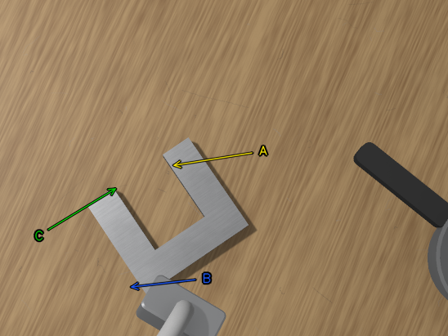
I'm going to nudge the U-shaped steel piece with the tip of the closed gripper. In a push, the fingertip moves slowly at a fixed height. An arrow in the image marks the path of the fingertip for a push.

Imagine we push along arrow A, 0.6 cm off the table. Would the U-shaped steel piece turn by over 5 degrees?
Yes.
